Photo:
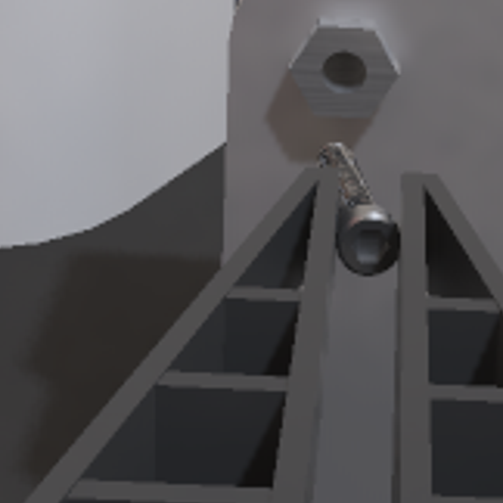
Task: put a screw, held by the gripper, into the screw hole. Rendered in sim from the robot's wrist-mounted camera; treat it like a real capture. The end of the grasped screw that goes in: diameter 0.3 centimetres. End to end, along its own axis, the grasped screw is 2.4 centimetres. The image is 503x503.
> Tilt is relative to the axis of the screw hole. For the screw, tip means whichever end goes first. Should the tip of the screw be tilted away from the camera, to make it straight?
No
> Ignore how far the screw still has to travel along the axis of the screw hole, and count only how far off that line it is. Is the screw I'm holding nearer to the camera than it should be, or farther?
It's farther than it should be.
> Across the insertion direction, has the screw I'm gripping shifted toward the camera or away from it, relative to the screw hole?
It has shifted away from the camera.
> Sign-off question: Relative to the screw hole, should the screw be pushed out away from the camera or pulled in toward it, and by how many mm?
In toward the camera, 1.2 mm
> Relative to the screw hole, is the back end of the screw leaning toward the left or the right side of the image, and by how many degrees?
Toward the right side, 8 degrees
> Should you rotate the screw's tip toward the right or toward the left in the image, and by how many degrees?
Toward the right, 8°
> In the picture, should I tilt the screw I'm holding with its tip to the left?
No
